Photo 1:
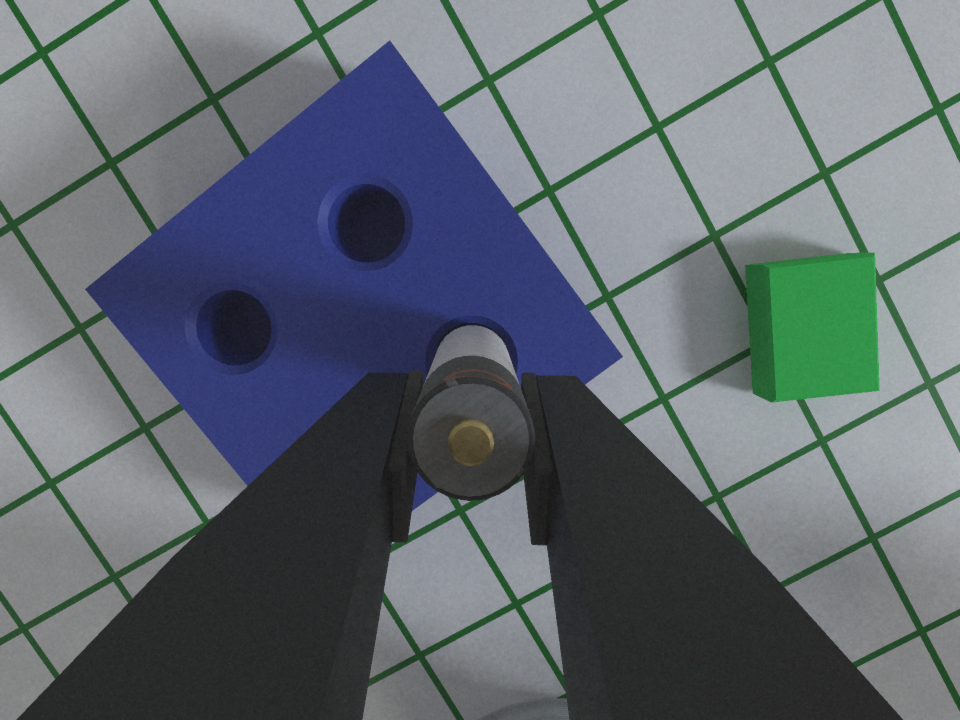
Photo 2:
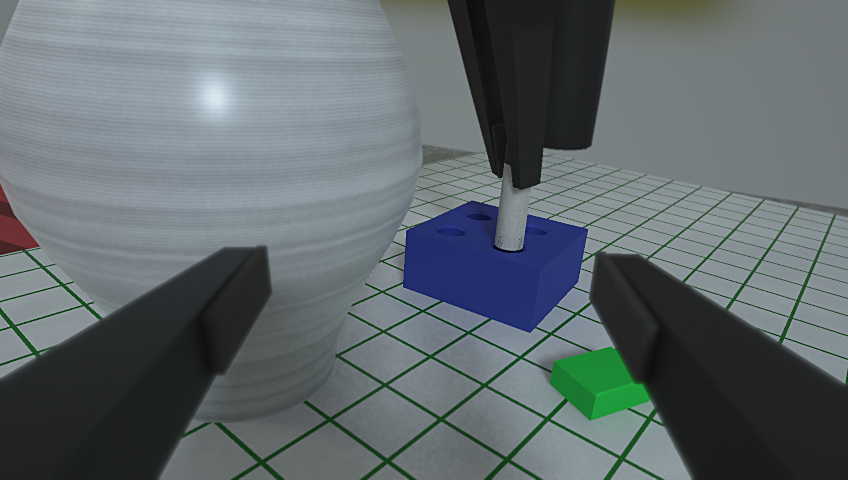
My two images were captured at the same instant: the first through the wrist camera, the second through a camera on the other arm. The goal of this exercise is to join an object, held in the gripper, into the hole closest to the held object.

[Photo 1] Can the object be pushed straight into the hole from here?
Yes. It's lined up and straight, so push it straight in.
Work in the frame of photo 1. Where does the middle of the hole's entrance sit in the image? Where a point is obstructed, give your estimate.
[471, 361]
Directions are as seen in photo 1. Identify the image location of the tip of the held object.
[472, 361]
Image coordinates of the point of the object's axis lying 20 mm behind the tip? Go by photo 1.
[471, 387]
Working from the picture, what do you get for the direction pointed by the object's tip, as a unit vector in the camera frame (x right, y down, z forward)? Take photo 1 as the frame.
[0.02, -0.14, 0.99]
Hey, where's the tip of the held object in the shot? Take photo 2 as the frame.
[508, 245]
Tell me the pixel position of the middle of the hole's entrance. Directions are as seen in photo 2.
[508, 246]
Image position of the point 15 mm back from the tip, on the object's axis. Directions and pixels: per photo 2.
[513, 207]
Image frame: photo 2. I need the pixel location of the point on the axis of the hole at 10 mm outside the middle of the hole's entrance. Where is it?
[511, 220]
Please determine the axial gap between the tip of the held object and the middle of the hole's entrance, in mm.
0
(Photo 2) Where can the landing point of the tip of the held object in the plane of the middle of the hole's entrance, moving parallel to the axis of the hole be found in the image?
[508, 246]
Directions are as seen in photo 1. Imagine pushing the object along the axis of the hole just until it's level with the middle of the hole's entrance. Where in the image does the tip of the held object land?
[472, 361]
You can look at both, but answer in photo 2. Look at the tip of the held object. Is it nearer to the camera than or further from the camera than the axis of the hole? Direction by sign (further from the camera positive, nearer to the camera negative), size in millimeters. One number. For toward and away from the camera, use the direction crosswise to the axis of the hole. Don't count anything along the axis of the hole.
0
